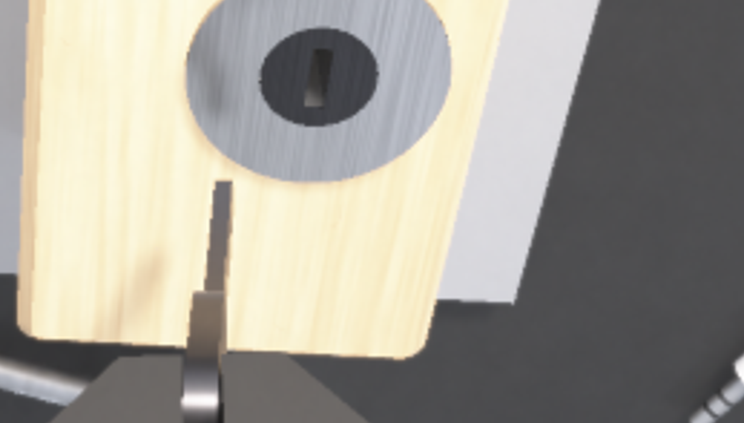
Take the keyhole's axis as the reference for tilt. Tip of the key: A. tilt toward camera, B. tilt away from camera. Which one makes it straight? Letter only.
A

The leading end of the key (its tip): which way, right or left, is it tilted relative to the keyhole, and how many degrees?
Right, 4°

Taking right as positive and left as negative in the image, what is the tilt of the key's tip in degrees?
4°

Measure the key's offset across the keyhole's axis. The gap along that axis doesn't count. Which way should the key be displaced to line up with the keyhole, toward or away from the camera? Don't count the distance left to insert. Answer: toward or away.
toward

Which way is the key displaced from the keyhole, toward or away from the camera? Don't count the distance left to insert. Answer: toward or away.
away

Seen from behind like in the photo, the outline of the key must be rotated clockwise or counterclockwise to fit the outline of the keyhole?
clockwise

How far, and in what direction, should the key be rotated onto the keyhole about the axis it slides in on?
7 degrees clockwise

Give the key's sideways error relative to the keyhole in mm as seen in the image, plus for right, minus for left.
-11.8 mm

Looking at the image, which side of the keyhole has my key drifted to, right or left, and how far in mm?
Left, 11.8 mm
